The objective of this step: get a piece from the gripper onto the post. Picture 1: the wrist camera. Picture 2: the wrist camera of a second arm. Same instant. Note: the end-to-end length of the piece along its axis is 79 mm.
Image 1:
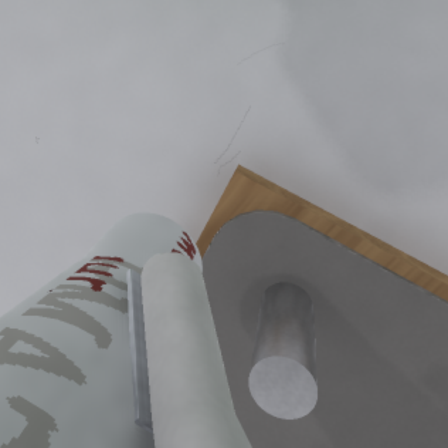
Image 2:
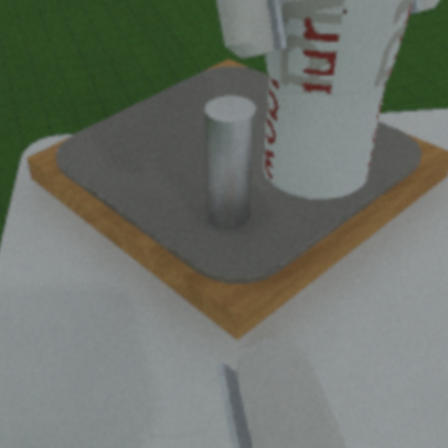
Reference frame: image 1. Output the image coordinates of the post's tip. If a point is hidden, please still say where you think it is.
(282, 387)

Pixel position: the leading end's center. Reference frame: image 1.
(150, 262)

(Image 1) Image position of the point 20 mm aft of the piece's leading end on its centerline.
(109, 329)

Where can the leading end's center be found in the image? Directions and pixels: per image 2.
(314, 170)

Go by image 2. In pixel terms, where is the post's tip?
(230, 108)

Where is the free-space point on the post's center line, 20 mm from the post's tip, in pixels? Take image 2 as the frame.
(232, 9)

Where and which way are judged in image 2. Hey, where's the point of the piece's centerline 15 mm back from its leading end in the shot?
(325, 87)

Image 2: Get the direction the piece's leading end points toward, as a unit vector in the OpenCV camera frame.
[0.07, 0.78, 0.63]

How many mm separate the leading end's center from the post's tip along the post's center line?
2 mm

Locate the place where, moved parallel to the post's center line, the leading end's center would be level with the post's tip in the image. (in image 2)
(313, 178)

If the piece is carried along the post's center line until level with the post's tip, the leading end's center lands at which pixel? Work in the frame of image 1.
(152, 258)

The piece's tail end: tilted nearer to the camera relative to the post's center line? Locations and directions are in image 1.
no

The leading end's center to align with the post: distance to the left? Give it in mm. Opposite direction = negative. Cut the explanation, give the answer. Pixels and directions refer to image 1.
-24

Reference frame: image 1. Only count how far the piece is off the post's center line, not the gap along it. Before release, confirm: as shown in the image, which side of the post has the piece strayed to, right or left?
Left

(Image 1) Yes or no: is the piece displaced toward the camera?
Yes

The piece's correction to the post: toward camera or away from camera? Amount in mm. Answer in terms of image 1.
Away from camera, 12 mm.

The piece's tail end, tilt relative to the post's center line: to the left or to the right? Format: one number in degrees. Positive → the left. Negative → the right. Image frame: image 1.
-1
